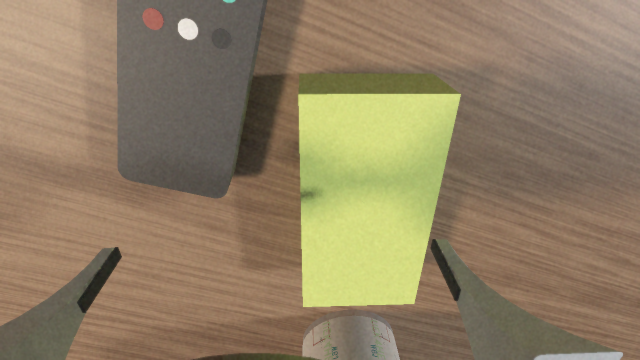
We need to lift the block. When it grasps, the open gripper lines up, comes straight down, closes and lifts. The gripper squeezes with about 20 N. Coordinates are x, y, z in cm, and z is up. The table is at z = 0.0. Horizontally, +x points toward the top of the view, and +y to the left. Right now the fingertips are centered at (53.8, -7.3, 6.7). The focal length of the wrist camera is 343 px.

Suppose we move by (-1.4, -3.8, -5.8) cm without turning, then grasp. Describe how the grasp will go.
It's held firmly, and lifts cleanly.

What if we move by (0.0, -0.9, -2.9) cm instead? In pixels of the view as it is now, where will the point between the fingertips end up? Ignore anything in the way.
(303, 198)
